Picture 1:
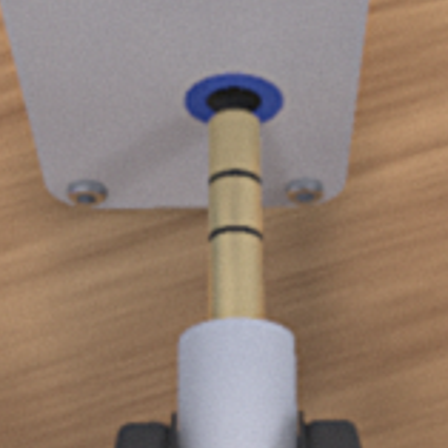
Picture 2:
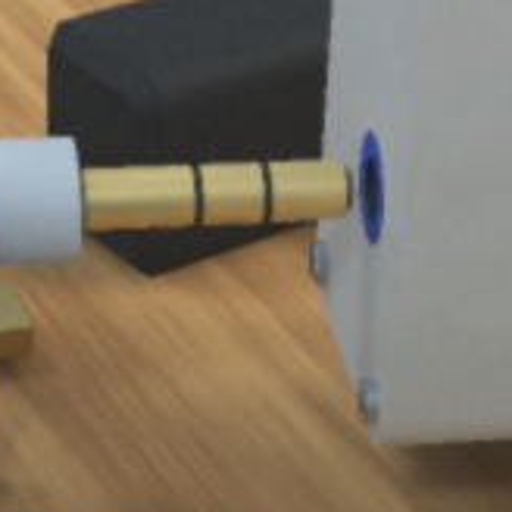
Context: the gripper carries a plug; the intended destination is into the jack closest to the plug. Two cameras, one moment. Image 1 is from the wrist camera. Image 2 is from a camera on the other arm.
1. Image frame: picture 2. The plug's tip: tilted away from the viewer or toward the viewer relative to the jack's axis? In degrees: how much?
0 degrees
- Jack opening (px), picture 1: (233, 101)
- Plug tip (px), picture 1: (234, 118)
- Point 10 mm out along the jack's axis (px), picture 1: (234, 171)
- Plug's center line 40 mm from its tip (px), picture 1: (237, 424)
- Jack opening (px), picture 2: (371, 188)
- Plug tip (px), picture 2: (349, 189)
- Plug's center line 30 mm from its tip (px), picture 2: (74, 200)
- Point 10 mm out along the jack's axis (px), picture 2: (281, 191)
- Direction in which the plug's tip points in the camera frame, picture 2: [0.98, -0.07, 0.18]
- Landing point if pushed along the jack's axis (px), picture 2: (371, 188)
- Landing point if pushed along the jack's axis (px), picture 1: (233, 101)
